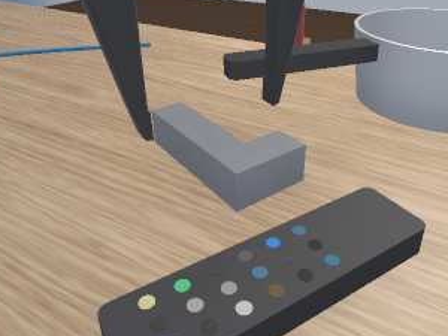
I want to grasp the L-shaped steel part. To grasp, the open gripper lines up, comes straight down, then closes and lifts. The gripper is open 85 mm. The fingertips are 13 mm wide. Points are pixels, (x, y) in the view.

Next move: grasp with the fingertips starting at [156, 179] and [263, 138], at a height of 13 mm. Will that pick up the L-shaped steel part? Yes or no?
Yes
